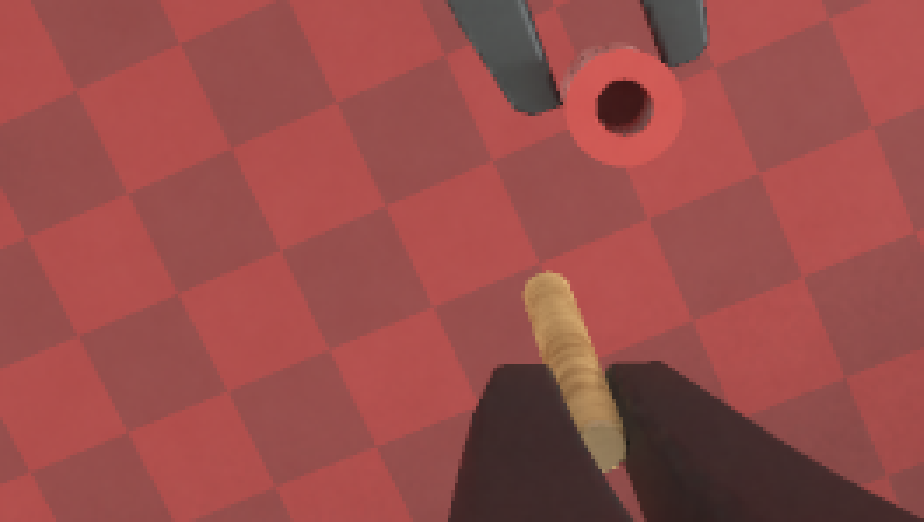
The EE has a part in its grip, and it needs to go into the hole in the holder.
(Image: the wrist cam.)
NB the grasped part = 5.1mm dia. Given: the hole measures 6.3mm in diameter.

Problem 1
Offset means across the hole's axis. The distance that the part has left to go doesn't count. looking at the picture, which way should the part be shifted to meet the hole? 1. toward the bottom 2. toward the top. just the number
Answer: 2
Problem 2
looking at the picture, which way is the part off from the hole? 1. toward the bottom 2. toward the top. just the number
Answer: 1
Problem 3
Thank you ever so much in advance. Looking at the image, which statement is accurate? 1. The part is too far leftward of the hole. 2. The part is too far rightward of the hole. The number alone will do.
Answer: 1
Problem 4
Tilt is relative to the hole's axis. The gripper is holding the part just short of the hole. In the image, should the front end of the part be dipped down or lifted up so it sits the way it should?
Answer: down
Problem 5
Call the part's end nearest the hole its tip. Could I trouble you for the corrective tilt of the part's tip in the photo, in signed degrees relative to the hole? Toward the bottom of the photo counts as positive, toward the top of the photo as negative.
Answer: +12°
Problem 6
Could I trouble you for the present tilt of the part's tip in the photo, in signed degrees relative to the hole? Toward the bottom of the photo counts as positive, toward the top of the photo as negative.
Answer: -12°
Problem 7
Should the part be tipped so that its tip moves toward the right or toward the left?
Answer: Its tip should move toward the right.
